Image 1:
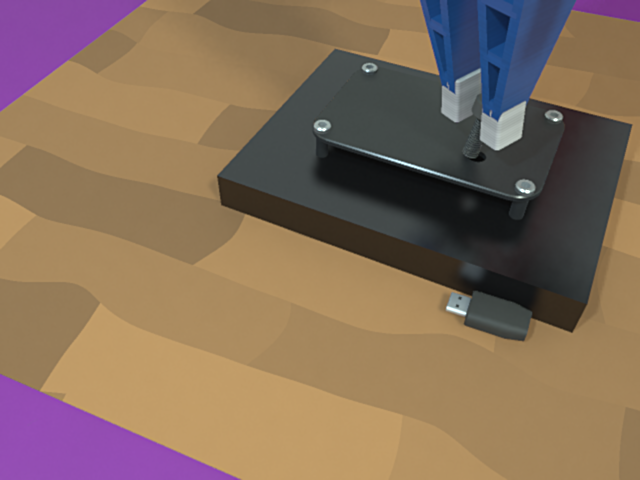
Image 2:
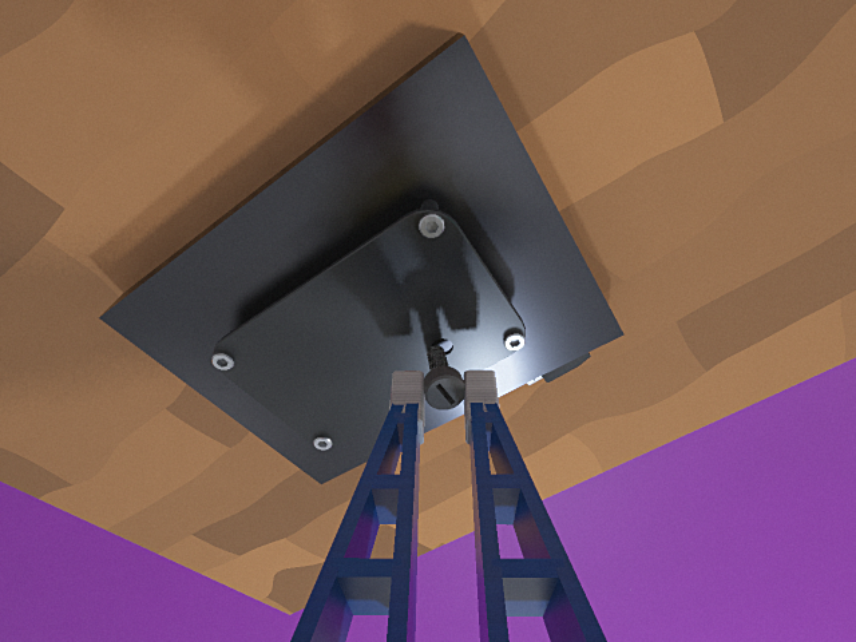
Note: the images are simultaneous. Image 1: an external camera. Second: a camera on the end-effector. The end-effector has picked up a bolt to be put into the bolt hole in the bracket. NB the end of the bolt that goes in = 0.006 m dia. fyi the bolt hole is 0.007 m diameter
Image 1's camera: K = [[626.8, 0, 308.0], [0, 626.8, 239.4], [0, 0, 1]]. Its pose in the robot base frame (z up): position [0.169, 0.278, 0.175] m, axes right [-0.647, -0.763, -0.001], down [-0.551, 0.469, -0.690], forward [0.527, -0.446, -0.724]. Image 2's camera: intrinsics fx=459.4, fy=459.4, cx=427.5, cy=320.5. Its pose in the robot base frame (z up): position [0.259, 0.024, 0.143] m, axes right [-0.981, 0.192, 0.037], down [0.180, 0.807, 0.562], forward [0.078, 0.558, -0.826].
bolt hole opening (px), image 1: (476, 156)
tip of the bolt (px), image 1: (469, 153)
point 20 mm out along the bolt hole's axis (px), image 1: (487, 110)
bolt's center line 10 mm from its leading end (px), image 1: (479, 131)
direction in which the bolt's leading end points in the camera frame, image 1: [-0.17, 0.70, 0.70]
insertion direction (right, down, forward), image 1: [0.00, 0.69, 0.72]
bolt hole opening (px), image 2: (442, 347)
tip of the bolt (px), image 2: (435, 353)
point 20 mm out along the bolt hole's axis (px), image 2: (446, 390)
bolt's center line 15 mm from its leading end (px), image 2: (441, 378)
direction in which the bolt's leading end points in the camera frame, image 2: [-0.10, -0.42, 0.90]
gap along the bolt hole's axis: 0.1 cm
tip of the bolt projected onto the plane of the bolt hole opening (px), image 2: (435, 352)
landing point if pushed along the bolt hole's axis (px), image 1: (469, 154)
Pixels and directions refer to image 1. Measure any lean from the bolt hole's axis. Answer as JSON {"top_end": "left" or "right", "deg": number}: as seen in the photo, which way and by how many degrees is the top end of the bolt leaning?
{"top_end": "right", "deg": 9}
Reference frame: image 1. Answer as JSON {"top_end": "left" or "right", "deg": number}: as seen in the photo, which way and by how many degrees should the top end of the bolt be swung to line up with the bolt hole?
{"top_end": "left", "deg": 9}
